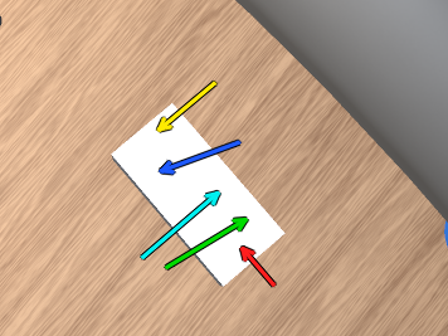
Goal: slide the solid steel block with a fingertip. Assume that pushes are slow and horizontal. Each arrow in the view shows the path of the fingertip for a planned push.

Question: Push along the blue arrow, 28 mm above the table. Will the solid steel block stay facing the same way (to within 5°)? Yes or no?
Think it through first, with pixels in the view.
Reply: The push goes from (238, 142) to (161, 170).
In the view, it goes mostly left.
The center of mass is at (196, 195).
The push's line passes above the center of mass.
Pushing left, above the center of mass, turns it counterclockwise.
Answer: No
